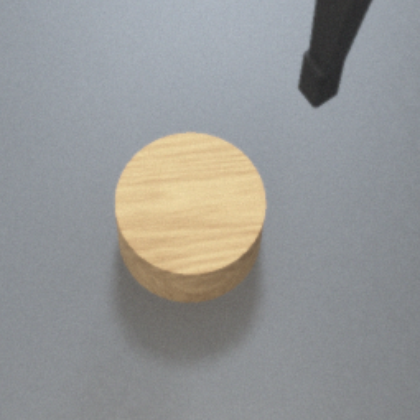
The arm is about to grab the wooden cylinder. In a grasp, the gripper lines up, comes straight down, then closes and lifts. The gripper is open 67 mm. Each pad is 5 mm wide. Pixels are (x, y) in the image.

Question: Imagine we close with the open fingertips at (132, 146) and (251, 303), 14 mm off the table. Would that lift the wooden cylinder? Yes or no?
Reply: Yes
